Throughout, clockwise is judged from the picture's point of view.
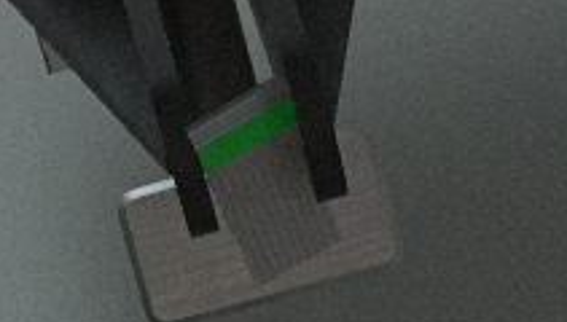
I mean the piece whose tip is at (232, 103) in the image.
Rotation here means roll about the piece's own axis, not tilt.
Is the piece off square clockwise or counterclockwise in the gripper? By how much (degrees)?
14° counterclockwise
